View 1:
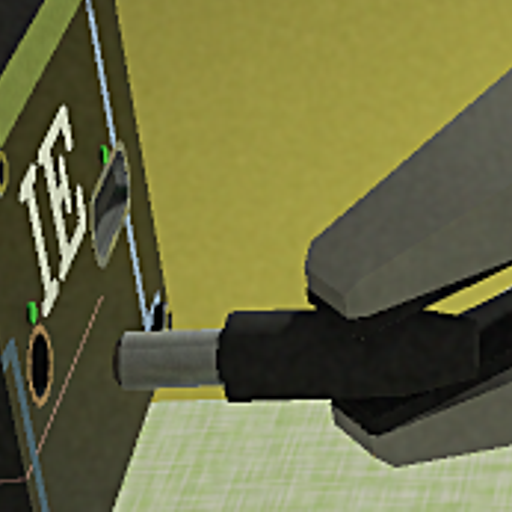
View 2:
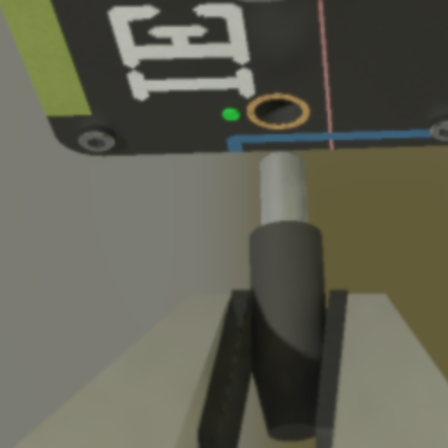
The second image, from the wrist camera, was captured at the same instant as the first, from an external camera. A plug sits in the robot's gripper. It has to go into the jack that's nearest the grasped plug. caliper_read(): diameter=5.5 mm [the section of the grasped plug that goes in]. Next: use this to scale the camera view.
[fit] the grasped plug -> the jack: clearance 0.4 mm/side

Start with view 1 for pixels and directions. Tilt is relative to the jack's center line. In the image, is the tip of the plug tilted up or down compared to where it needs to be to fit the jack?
up
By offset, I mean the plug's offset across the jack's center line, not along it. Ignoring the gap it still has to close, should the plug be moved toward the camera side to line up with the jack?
Yes
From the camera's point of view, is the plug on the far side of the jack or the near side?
The far side
